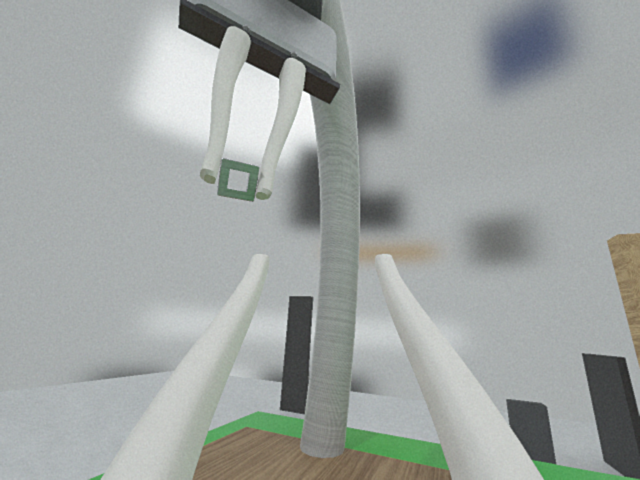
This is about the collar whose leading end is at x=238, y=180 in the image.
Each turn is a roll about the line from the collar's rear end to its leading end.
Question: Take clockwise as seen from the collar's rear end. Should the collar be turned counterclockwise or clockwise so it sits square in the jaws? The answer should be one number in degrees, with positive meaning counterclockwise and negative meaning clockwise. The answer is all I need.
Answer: 7
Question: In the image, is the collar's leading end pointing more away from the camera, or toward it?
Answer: toward
